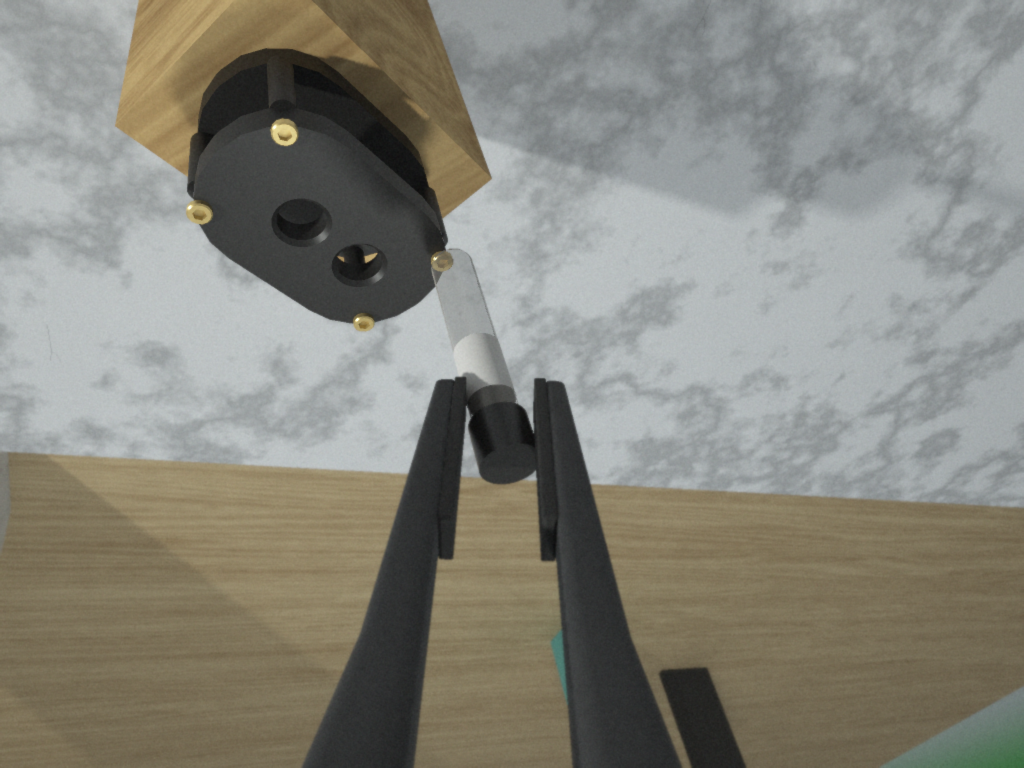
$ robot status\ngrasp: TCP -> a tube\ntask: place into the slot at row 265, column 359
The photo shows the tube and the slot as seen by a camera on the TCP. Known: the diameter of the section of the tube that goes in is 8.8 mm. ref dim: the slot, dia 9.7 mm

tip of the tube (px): (451, 263)
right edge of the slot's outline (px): (382, 261)
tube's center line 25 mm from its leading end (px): (475, 346)
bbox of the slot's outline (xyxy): [336, 247, 382, 283]
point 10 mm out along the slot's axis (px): (364, 297)
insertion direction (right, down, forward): [-0.21, -0.73, 0.65]
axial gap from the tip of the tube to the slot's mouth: 0.0047 m
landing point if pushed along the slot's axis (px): (447, 249)
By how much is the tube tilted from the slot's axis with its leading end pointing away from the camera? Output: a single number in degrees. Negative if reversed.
1
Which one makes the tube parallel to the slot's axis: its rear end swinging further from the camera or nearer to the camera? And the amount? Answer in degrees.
1 degree further
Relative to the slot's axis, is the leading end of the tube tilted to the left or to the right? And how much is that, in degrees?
1 degree left
